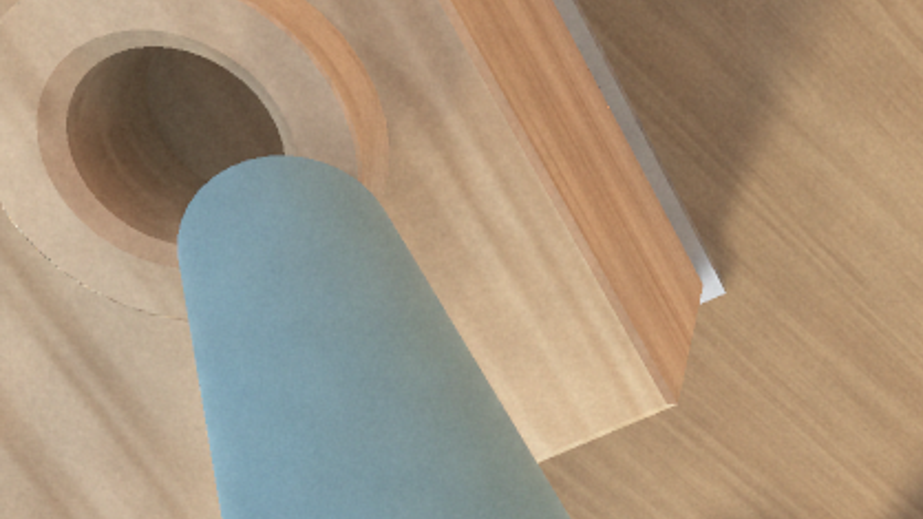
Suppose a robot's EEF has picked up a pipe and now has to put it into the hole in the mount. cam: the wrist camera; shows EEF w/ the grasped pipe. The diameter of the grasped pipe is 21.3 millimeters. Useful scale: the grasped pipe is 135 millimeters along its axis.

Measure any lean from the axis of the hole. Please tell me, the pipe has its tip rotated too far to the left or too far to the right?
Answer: Too far to the left.

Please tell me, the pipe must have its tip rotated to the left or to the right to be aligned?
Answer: To the right.

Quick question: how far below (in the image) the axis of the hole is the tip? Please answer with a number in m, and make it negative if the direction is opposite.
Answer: +0.0101

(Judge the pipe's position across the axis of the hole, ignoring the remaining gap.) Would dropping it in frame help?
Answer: No

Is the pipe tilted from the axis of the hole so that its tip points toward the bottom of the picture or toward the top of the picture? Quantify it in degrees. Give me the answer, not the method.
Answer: Up, 0.9 degrees
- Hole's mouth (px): (170, 153)
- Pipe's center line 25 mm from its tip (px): (319, 326)
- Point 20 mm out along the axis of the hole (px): (90, 203)
